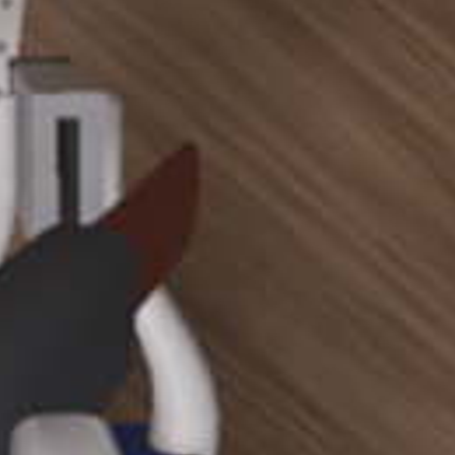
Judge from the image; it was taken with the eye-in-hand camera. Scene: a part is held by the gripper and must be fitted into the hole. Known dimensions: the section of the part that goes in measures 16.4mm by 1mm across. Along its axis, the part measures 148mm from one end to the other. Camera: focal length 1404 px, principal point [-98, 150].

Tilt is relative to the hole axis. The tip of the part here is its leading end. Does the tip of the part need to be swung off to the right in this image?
No.
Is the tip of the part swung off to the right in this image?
Yes.
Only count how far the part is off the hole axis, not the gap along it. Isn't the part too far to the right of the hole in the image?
Yes
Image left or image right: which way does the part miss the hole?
Image right
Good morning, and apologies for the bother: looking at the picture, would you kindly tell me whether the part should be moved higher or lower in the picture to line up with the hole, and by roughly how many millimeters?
Lower, by 2 mm
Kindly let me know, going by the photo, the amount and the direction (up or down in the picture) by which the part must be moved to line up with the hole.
Down, 2 mm
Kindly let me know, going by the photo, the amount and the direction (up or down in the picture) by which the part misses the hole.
Up, 2 mm
